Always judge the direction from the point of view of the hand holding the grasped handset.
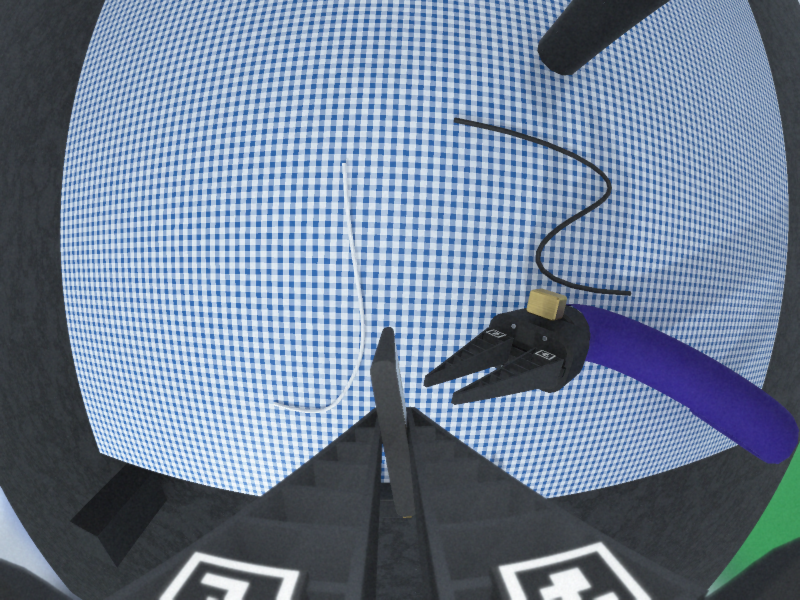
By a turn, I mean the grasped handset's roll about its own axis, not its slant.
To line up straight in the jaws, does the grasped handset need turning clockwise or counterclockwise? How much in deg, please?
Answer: Clockwise, 8°

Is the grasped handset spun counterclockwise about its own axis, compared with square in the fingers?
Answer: Yes
